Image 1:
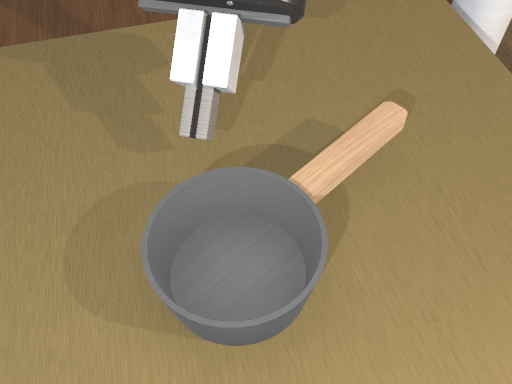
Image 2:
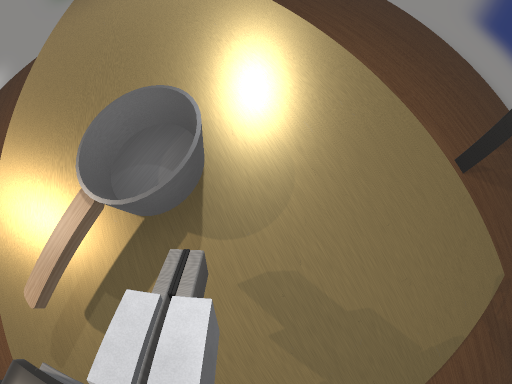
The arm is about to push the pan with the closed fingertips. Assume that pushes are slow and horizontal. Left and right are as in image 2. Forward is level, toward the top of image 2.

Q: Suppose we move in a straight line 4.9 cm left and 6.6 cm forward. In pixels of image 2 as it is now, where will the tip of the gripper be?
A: (139, 170)

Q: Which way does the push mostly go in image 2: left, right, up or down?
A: up

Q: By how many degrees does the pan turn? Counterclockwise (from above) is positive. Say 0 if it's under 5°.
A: 0

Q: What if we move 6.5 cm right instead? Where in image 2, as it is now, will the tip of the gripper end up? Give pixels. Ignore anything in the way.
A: (291, 263)

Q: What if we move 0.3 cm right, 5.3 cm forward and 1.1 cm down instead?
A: (202, 192)
